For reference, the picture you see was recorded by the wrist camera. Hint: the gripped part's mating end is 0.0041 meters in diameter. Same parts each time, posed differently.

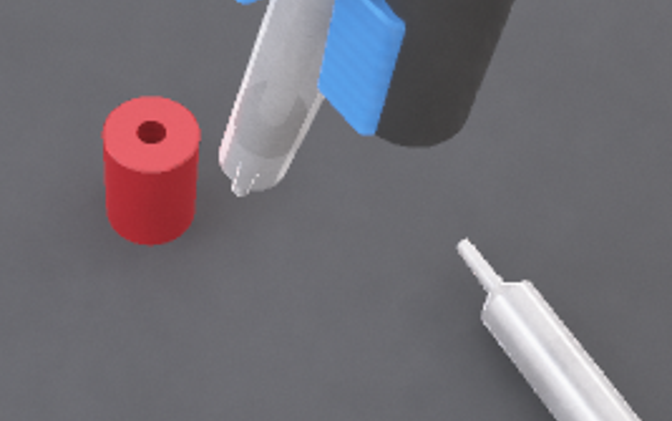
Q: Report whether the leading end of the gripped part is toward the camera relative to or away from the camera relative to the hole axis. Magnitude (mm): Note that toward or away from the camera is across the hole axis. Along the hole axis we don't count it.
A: 12.9 mm toward
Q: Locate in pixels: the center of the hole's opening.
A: (151, 132)

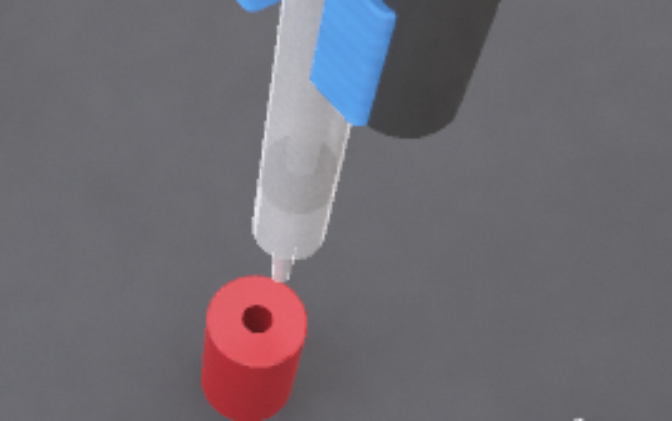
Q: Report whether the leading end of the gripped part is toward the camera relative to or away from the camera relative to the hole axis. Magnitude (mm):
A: 2.7 mm away
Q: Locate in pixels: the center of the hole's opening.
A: (257, 319)

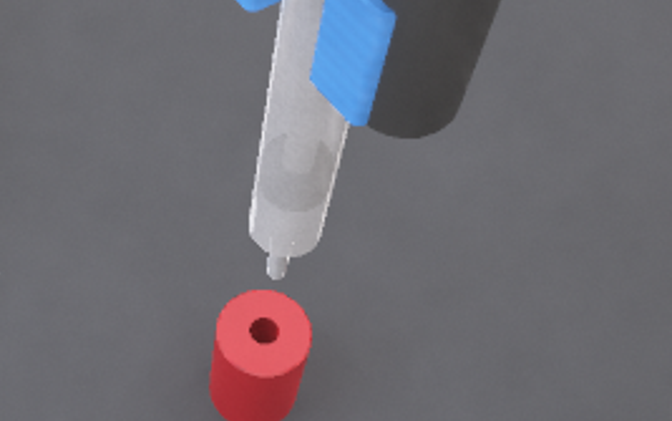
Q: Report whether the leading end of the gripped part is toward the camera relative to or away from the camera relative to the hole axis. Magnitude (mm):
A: 0.1 mm away
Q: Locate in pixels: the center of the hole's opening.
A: (264, 330)
